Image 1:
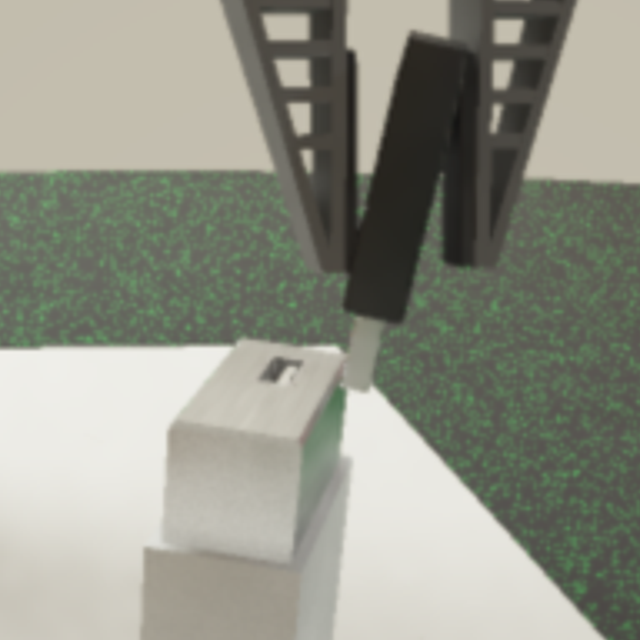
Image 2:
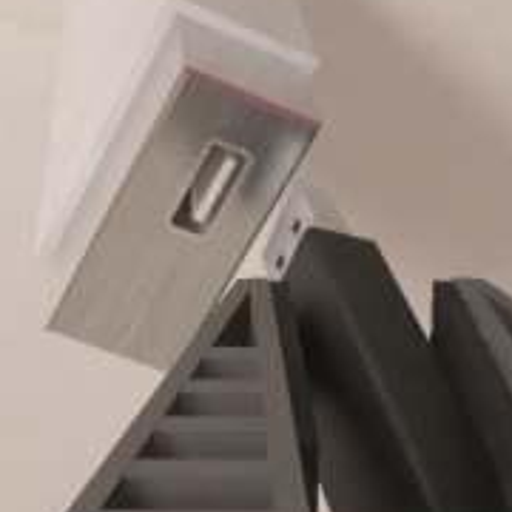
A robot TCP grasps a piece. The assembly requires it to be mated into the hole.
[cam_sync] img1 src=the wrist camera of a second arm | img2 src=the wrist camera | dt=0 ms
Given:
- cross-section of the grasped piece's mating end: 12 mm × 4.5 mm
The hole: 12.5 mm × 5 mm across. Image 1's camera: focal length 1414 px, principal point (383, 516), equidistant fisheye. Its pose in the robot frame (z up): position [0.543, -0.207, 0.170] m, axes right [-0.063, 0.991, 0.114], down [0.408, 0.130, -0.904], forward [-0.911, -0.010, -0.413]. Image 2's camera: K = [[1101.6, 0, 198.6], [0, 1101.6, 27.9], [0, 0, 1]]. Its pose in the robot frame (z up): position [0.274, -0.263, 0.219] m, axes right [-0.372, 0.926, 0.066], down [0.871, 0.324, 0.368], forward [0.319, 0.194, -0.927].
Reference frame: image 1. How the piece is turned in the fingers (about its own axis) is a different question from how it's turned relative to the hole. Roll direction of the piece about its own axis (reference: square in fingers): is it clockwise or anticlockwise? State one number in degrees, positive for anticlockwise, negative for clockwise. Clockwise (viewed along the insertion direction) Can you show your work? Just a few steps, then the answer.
Across its tip, its midline runs from (342, 375) to (370, 382)
Square in the fingers, that would run from (342, 377) to (369, 380)
So it's rolled about 21° clockwise
Answer: -21
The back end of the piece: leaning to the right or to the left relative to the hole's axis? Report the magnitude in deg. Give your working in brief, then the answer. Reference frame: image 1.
Tip at (356, 378)
50 mm back along its center line: (432, 64)
If it were straight, that would be at (394, 58)
The difference has a component of 38.4 px to the right
At about 6.88 px/mm, that's 38.4 / 6.88 = 5.6 mm
Its back end leans asin(5.6 / 50) = 6° that way, so its tip points to the left
Answer: Right, 6 degrees
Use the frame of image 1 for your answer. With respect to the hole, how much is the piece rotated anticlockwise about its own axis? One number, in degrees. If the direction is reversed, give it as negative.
+6
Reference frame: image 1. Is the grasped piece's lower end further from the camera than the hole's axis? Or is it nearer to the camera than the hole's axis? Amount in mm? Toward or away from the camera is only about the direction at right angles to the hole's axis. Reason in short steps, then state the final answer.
Image 1: tip at (356, 378), hole at (281, 370)
Image 2: tip at (293, 222), hole at (208, 191)
Let g be the gap along the axis, d the offset away from image 1's camera, and s the offset to the right in image 1
s ≈ 11.8 mm
In image 1 it looks -0.2 mm out along the axis: 0.95 g + 0.32 d - 0.01 s = -0.2
In image 2 it looks 5.5 mm out along the axis: 0.5 g - 0.78 d + 0.37 s = 5.5
Solving: g = 0.3 mm, d = -1.2 mm
Answer: Nearer, 1.2 mm
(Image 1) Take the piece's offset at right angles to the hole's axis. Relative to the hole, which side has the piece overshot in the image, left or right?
Right
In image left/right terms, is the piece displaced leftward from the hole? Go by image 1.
No
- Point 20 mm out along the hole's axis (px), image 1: (293, 246)
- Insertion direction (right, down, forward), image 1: [-0.11, 0.90, 0.41]
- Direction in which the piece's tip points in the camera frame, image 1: [-0.22, 0.88, 0.41]
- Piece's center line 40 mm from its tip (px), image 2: (396, 459)
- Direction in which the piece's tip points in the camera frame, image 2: [-0.17, -0.40, 0.90]
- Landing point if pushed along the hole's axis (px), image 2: (292, 221)
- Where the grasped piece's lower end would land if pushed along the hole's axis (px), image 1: (356, 380)
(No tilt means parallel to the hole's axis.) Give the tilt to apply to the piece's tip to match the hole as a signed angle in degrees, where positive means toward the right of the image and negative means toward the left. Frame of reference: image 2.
+5°
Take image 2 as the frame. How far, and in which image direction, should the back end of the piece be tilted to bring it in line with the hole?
5° to the left
